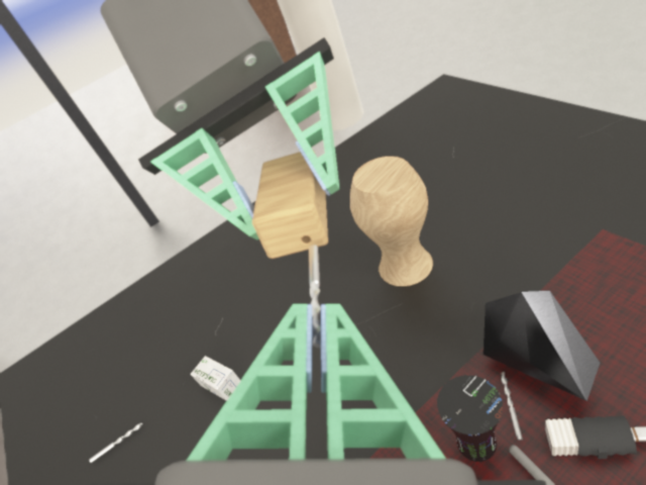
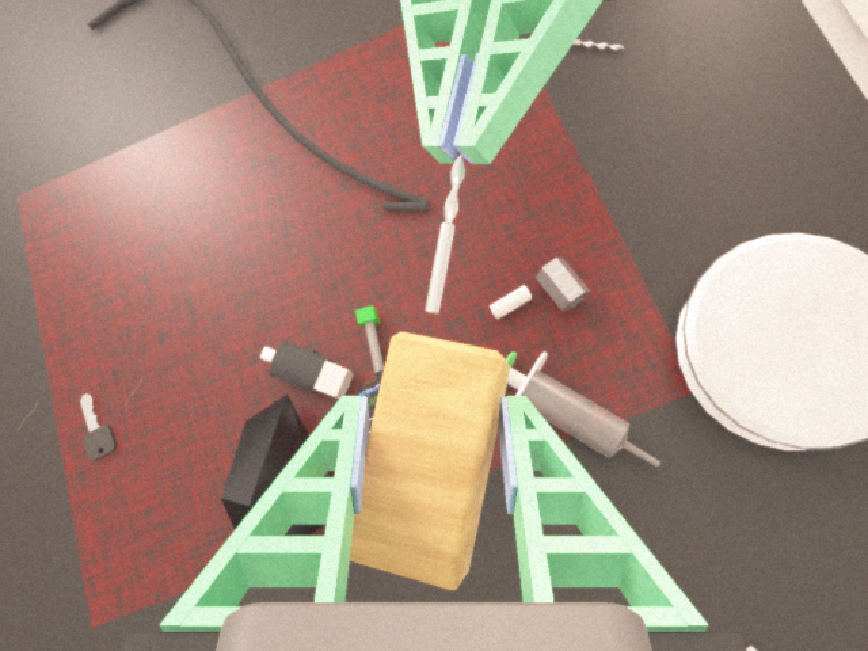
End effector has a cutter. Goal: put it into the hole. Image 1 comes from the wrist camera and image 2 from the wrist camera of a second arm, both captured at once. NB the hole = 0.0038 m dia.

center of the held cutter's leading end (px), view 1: (313, 248)
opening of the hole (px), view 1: (306, 240)
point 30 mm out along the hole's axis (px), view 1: (305, 291)
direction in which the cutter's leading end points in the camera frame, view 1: [-0.04, -0.56, 0.83]
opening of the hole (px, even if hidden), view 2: (437, 344)
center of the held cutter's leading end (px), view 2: (431, 313)
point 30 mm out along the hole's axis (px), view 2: (463, 226)
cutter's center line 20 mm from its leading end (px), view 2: (446, 234)
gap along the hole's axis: 7.1 mm
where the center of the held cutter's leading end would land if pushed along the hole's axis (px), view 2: (425, 341)
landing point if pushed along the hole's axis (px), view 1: (313, 237)
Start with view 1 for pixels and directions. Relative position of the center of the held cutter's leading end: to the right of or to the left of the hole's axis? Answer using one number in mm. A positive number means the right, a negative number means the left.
2.8
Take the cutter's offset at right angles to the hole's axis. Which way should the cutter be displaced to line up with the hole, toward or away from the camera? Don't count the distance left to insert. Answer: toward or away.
away
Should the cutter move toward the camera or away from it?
away
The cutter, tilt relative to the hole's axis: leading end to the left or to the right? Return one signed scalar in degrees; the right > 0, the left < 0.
-1
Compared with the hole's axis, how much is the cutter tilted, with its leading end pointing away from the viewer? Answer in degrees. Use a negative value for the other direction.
2
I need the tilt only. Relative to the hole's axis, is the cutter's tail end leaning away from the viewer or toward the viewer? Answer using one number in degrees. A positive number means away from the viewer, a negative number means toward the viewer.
-2
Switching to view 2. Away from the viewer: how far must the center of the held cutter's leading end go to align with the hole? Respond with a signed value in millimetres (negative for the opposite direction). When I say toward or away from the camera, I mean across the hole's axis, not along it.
-0.3
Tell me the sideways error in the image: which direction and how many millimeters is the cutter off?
Left, 3.1 mm
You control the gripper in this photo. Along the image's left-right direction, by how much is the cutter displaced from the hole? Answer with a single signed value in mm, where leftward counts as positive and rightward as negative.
+3.1 mm
